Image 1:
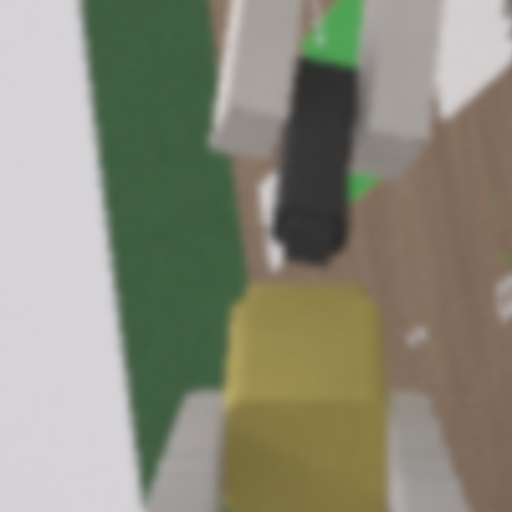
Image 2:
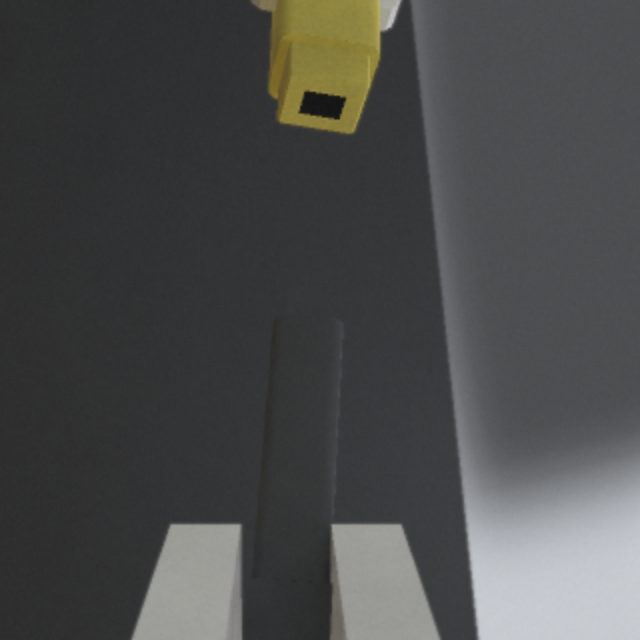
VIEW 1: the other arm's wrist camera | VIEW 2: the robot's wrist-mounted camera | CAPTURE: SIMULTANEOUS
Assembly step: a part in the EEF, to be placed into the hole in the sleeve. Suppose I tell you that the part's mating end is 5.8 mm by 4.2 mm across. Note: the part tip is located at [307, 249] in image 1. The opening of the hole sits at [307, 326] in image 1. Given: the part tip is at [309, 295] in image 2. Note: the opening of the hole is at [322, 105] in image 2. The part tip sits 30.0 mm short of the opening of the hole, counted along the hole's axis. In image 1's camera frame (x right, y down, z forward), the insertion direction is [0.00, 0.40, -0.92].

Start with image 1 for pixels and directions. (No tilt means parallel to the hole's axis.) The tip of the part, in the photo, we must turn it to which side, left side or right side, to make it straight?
right
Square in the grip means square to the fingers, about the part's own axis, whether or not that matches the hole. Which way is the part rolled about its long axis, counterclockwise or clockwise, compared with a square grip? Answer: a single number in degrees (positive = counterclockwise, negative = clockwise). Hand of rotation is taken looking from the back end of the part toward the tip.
0
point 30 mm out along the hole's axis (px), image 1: [307, 209]
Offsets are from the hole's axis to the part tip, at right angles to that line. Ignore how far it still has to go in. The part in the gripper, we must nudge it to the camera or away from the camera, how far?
To the camera, 5.3 mm.
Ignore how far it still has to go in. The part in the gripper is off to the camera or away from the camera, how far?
Away from the camera, 5.3 mm.
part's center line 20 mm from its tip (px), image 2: [301, 420]
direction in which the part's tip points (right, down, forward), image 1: [-0.03, 0.40, -0.92]
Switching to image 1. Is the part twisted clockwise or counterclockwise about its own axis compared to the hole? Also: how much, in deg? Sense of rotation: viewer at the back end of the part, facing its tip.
counterclockwise, 11 deg
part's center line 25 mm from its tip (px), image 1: [314, 170]
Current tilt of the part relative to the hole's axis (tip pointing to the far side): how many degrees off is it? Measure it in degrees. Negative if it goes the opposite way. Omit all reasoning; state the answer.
0
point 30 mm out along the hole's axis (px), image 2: [318, 273]
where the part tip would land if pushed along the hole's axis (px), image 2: [314, 130]
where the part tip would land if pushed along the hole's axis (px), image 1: [308, 370]
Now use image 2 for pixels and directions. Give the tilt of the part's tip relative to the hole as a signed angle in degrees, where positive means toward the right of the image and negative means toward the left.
+2°
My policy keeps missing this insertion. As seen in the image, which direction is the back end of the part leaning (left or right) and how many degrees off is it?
Left, 2 degrees
